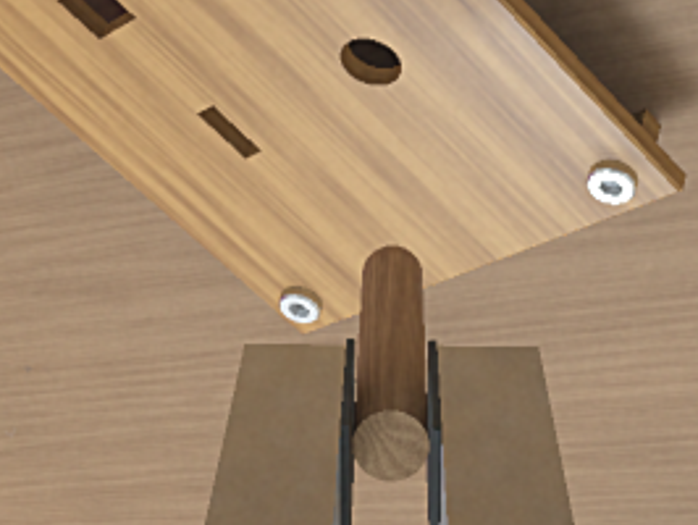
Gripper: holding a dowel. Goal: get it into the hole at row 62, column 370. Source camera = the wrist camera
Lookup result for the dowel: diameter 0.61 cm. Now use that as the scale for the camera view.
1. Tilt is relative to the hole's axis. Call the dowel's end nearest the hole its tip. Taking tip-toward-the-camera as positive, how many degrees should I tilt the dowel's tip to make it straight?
33.8 degrees

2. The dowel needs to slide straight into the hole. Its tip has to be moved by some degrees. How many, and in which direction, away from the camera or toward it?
33.8 degrees, toward the camera.

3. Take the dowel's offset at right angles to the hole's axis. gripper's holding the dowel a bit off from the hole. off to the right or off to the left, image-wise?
to the right

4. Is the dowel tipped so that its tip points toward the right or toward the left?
Its tip points toward the left.

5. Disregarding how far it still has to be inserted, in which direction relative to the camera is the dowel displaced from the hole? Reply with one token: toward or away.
away

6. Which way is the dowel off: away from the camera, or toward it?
away

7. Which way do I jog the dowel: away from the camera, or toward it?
toward
